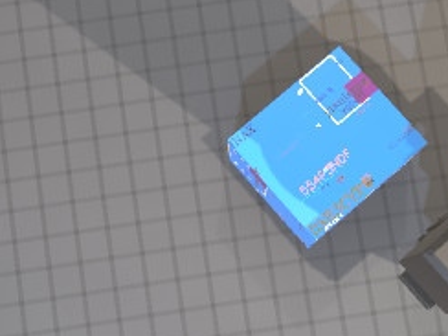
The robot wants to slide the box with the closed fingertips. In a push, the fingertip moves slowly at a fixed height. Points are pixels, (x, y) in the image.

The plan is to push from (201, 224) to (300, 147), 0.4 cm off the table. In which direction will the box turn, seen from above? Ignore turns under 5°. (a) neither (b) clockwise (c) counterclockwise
b
